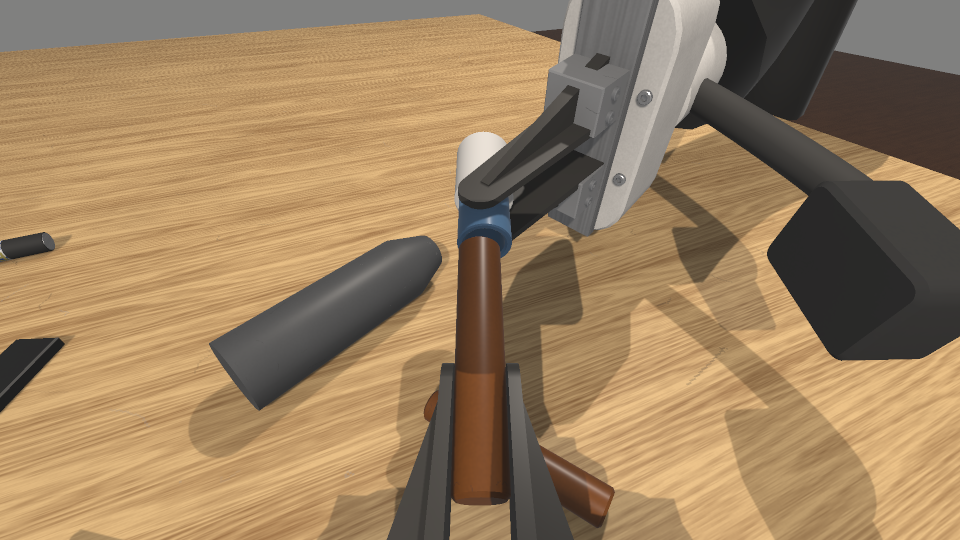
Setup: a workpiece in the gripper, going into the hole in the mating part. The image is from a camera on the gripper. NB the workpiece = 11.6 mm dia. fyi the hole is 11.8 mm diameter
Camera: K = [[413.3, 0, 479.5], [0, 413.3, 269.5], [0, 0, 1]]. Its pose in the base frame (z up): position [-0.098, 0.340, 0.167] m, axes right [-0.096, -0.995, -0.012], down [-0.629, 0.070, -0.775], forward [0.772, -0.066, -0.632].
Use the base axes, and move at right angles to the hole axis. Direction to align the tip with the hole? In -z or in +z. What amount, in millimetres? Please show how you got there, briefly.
Move right ≈ 1.5 mm, along [-0.10, -1.00, 0.00]
Move away from the camera ≈ 1.6 mm, along [0.17, -0.01, -0.99]
z: 1.5 × 0.0 + 1.6 × -0.99 = -1.6 mm
Answer: -z, 1.6 mm
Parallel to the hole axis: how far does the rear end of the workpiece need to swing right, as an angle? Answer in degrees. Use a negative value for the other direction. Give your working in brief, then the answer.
Tip at (479, 248)
50 mm back along its center line: (480, 433)
If it were straight, that would be at (479, 428)
The difference has a component of 0.7 px right
At about 4.93 px/mm, that's 0.7 / 4.93 = 0.1 mm
Its rear end leans asin(0.1 / 50) = 0° that way
Answer: 0
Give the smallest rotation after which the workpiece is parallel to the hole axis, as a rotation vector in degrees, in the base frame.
[0, 4, 0]
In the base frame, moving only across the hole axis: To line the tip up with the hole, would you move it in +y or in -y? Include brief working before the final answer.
Move right ≈ 1.5 mm, along [-0.10, -1.00, 0.00]
Move away from the camera ≈ 1.6 mm, along [0.17, -0.01, -0.99]
y: 1.5 × -1.0 + 1.6 × -0.01 = -1.5 mm
Answer: -y
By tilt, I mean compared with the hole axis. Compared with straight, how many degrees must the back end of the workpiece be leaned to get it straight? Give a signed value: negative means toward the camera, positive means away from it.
-4°
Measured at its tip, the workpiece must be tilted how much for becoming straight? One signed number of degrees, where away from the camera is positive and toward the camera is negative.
+4°
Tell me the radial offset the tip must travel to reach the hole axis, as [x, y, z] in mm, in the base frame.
[0.1, -1.5, -1.6]
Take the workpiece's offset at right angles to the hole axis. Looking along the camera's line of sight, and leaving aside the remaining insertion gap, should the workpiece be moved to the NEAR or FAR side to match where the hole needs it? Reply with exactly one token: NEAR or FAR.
FAR
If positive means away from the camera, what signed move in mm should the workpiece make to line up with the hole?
+1.6 mm
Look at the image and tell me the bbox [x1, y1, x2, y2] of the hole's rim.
[464, 229, 504, 258]
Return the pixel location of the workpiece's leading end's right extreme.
(497, 248)
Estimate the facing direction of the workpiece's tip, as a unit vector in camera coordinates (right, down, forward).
[-0.01, -0.80, 0.61]
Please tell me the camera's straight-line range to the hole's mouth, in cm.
11.9 cm
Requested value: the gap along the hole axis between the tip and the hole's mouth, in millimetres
2.9 mm
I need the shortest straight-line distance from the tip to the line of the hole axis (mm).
2.2 mm
